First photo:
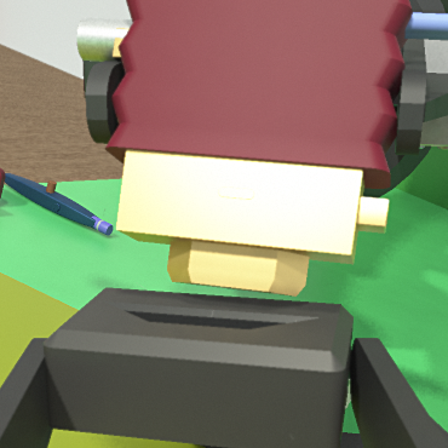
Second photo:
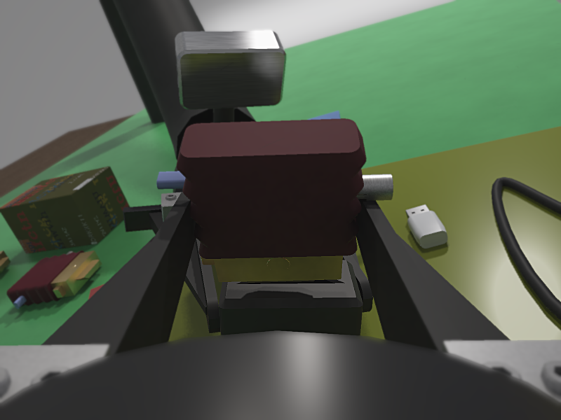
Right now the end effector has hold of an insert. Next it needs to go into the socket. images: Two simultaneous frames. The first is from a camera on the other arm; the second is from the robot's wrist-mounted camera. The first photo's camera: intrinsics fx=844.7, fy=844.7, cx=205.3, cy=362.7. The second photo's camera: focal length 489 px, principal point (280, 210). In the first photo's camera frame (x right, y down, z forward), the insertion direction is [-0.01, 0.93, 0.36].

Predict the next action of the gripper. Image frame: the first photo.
Swing the insert's back end 7° left and 21° closer to the camera, pivoting on its leading end. Move the insert 4 mm left and 5 mm closer to the camera. Then guide it straight in.
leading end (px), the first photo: (231, 288)
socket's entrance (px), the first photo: (203, 317)
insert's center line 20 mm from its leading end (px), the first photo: (247, 167)
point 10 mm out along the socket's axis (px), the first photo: (204, 256)
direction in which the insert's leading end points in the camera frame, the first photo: [-0.13, 0.99, 0.02]
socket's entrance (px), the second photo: (290, 276)
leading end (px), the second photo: (280, 277)
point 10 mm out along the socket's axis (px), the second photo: (290, 251)
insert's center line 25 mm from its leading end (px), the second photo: (276, 226)
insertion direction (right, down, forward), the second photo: [0.00, 0.91, 0.42]
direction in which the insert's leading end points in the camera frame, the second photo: [0.05, 0.69, 0.72]
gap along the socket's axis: 3 mm
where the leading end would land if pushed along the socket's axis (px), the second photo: (280, 286)
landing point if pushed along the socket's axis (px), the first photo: (230, 308)
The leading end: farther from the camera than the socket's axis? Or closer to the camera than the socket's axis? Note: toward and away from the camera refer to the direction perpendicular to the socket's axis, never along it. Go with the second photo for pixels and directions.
closer
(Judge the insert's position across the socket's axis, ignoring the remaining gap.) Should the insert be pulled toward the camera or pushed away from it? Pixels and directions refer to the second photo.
pushed
